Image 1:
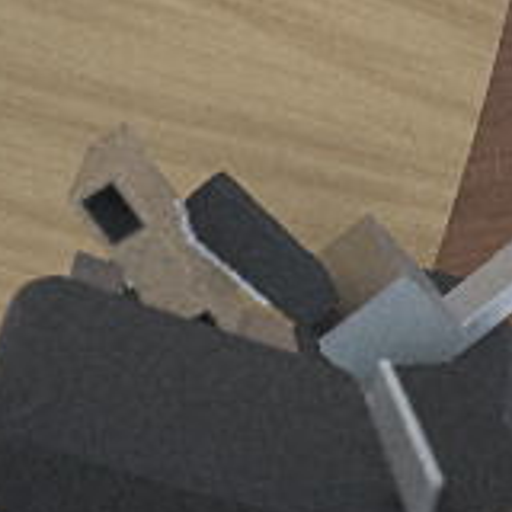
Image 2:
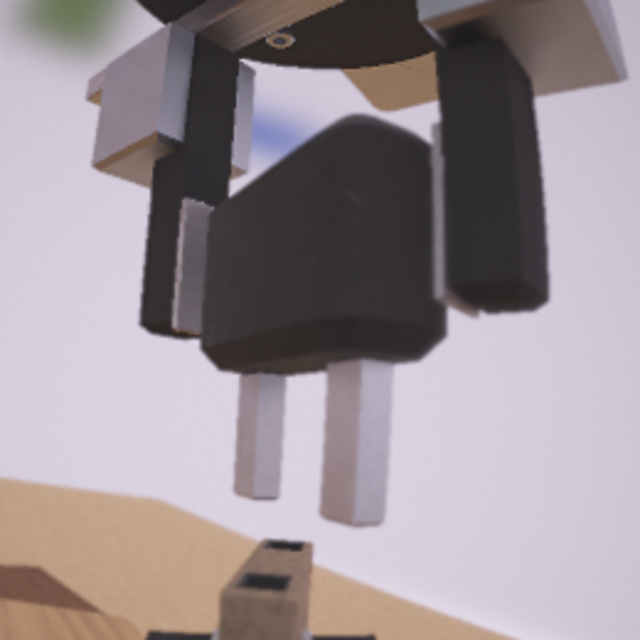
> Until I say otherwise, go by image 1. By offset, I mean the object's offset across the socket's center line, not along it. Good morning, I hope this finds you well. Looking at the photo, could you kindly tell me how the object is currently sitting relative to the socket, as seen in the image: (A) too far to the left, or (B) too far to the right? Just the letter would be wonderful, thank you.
B
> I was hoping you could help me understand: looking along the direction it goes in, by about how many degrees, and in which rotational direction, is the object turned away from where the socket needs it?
35° counterclockwise
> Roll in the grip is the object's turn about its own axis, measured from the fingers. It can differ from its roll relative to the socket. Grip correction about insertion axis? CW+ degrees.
-20°
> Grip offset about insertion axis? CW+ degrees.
+20°
